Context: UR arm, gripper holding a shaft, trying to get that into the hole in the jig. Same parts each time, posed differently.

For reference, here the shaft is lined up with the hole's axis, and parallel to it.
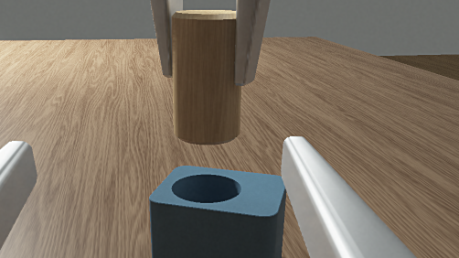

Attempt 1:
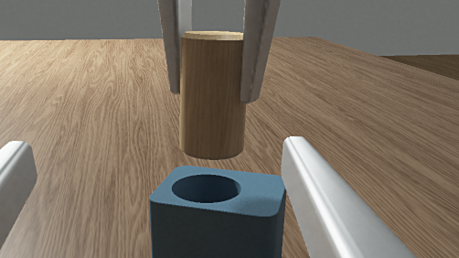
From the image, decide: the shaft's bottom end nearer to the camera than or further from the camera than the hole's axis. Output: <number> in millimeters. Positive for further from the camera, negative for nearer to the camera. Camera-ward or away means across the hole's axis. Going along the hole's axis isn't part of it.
4.3
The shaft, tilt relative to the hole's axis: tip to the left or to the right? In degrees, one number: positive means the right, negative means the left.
-1
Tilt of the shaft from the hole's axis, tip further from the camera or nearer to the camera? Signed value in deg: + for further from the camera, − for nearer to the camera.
-3
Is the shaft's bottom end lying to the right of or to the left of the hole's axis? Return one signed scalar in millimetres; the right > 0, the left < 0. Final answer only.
2.3
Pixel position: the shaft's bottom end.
(211, 151)
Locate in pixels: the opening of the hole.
(206, 187)
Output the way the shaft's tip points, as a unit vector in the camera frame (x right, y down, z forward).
[-0.03, 0.94, 0.33]

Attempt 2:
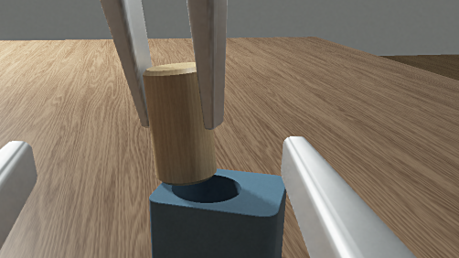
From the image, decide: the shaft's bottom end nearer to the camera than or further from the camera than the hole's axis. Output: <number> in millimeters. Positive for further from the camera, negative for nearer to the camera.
11.0
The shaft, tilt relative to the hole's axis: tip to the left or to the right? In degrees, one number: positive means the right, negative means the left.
6
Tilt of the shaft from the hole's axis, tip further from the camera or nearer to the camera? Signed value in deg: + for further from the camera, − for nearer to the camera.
-3
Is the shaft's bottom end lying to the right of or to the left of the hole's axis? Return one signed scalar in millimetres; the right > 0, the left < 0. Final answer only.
-9.8
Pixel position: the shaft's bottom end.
(187, 176)
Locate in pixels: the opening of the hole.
(206, 187)
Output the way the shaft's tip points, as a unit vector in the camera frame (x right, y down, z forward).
[0.09, 0.94, 0.32]

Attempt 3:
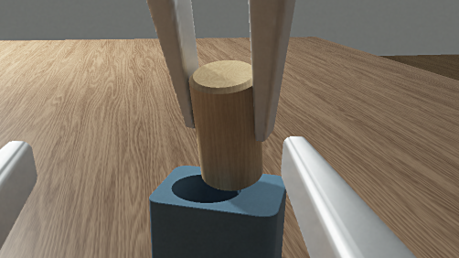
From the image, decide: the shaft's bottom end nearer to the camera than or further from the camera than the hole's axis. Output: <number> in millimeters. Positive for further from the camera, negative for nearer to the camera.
9.1
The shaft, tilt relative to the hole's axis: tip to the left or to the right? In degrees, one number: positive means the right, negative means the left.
6
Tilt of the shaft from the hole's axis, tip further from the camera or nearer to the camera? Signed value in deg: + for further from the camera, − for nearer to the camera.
15
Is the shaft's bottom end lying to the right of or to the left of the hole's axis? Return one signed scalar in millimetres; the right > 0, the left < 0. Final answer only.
12.9
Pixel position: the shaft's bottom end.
(232, 173)
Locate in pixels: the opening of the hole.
(206, 187)
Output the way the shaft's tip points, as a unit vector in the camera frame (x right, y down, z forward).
[0.10, 0.80, 0.59]

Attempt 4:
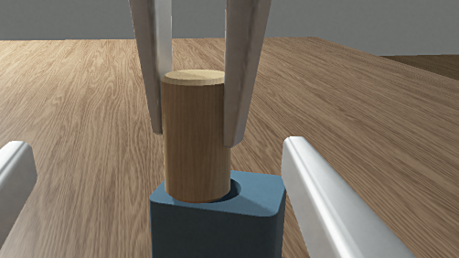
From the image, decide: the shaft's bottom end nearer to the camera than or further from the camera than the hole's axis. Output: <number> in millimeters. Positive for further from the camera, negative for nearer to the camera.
-7.5
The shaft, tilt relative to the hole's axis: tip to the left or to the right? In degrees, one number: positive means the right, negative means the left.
1
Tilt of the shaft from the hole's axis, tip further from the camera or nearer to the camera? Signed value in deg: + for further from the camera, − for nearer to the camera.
-1
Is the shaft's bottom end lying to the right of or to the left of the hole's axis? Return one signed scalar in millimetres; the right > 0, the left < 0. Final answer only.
-4.2
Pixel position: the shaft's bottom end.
(197, 191)
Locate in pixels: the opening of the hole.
(206, 187)
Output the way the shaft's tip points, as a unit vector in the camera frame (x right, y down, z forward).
[0.01, 0.94, 0.35]

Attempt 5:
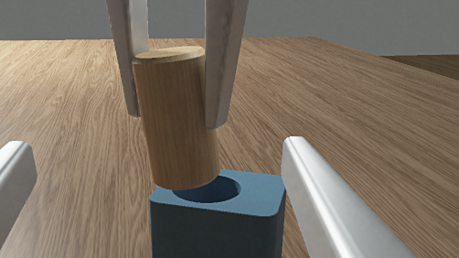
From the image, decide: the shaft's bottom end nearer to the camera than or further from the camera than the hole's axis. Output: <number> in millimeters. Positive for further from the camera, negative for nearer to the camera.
-17.5
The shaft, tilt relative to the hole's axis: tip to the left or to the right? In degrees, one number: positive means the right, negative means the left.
7
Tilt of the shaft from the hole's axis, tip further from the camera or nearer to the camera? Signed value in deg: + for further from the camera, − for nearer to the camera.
-1
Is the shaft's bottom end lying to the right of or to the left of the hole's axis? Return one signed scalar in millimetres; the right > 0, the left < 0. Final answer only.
-9.3
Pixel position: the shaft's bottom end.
(186, 177)
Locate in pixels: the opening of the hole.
(206, 187)
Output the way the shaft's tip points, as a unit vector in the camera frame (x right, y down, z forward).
[0.12, 0.92, 0.36]

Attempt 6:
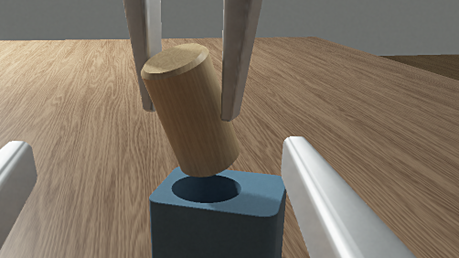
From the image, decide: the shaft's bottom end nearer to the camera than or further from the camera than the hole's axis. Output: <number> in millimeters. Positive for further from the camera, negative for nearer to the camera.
5.9
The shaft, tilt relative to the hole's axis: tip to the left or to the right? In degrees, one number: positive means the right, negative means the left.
18
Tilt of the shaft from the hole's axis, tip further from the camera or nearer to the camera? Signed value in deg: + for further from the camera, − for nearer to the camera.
13
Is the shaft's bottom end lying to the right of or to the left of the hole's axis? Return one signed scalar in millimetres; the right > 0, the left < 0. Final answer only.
2.0
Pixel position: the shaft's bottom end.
(210, 159)
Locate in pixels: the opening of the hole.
(206, 187)
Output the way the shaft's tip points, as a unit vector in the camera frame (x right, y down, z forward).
[0.30, 0.78, 0.55]

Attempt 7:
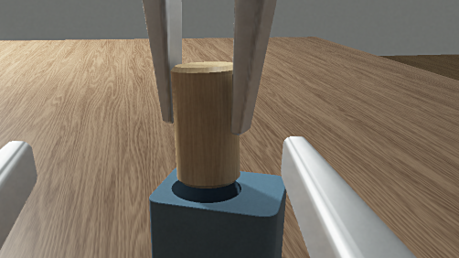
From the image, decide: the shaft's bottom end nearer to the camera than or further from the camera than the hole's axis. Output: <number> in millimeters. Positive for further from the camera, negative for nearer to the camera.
2.4
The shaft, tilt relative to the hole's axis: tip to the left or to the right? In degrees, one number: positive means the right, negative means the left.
3
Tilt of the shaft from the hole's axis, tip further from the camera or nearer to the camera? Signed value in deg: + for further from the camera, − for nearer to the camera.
-4
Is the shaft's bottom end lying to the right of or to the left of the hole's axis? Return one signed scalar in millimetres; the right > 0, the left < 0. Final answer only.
1.2
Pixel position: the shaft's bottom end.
(208, 178)
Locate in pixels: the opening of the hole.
(206, 187)
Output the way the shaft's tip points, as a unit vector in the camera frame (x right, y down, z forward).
[0.04, 0.95, 0.31]
